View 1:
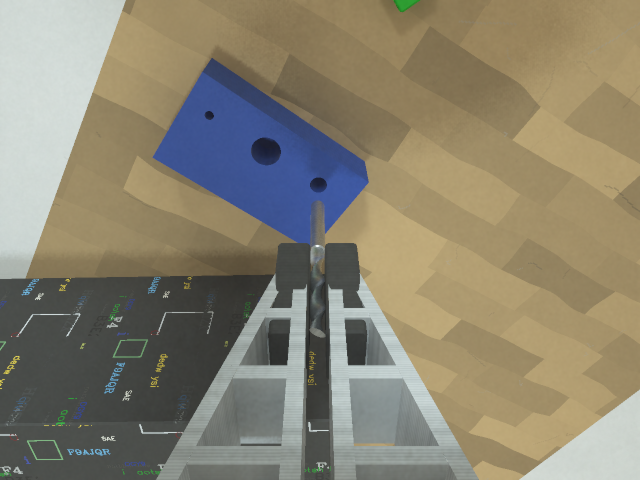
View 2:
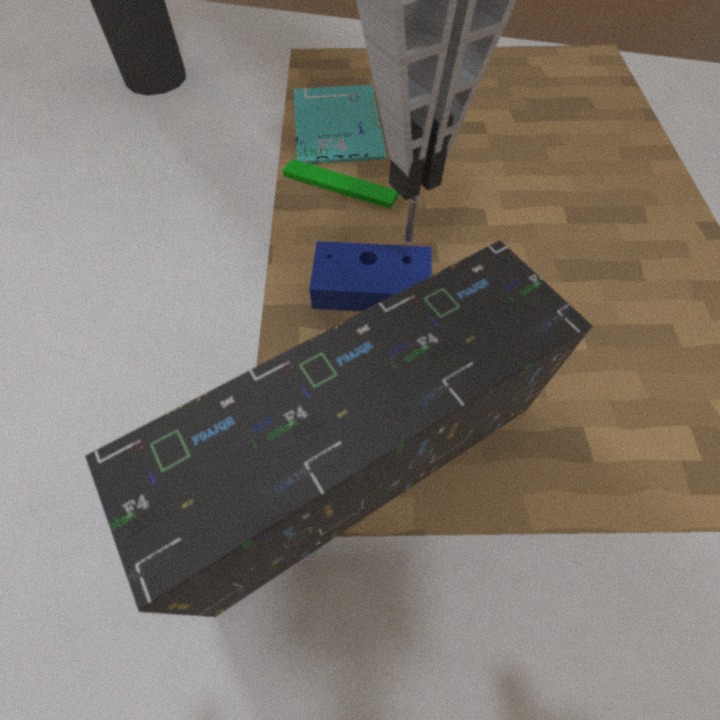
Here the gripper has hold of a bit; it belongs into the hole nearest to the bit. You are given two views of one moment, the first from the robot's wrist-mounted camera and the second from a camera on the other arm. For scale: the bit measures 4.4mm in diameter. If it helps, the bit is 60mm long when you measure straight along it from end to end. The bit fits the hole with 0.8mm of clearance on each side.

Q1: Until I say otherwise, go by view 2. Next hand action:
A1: It's lined up and straight, so push it straight in.
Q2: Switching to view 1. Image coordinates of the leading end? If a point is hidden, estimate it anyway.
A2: [317, 205]
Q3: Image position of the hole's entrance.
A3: [318, 185]
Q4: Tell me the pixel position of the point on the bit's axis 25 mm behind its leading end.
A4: [317, 247]
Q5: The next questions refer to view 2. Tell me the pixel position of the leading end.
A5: [408, 239]
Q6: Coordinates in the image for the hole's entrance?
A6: [406, 260]
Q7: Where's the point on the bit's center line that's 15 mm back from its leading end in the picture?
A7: [411, 218]
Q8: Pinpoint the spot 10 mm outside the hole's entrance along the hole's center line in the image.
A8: [408, 247]
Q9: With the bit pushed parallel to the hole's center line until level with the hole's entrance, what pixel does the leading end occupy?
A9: [406, 259]
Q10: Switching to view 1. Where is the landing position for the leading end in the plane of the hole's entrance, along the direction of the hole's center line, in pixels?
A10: [317, 184]
